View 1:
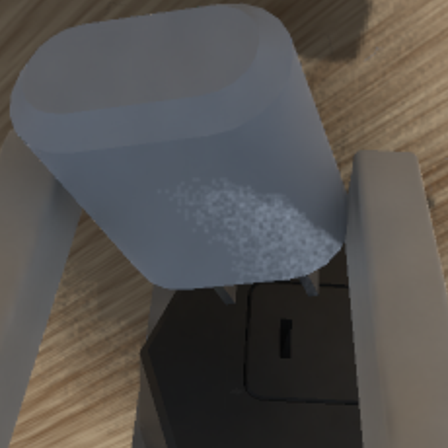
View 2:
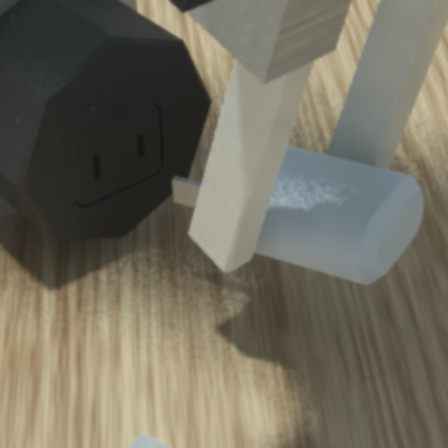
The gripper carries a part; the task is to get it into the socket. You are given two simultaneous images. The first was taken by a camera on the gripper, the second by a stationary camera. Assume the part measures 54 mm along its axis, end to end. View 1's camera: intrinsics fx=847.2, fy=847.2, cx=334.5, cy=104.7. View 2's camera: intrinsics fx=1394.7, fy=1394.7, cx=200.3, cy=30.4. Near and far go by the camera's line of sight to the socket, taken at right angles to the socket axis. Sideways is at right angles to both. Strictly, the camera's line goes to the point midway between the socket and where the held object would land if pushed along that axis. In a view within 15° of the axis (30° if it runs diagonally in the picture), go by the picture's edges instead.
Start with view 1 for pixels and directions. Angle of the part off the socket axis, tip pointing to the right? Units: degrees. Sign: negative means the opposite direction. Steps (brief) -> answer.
Tip at [273, 281]
50 mm back along its center line: [153, 83]
If it were straight, that would be at [328, 56]
The difference has a component of 155.0 px to the left
At about 9.47 px/mm, that's 155.0 / 9.47 = 16.4 mm
Its back end leans asin(16.4 / 50) = 19° that way, so its tip points to the right
=> 19
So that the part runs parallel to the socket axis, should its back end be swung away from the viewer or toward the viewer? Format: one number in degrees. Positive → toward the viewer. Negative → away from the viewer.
-10
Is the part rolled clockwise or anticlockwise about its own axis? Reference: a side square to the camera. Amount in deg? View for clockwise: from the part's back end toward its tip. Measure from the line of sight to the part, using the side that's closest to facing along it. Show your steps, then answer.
Across its tip, its midline runs from [227, 285] to [319, 276]
Square to the camera, that would run from [232, 307] to [313, 256]
So it's rolled about 30° clockwise
=> Clockwise, 30°
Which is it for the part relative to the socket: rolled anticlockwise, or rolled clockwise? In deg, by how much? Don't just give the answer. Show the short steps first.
Across its tip, its midline runs from [227, 285] to [319, 276]
Matched to the socket, that would run from [227, 285] to [319, 276]
So it's rolled about 0°
=> 0°
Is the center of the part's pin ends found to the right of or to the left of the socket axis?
Left
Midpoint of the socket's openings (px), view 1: [324, 340]
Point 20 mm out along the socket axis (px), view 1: [347, 281]
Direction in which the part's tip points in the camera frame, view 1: [0.19, 0.58, 0.79]
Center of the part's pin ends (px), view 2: [187, 175]
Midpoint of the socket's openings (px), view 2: [119, 155]
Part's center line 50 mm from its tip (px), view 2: [383, 227]
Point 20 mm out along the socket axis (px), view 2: [169, 194]
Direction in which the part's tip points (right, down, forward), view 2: [-0.85, -0.18, 0.49]
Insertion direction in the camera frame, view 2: [-0.61, -0.37, 0.70]
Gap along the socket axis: 13.6 mm
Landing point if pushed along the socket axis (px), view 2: [153, 150]
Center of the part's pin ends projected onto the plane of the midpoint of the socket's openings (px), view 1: [263, 321]
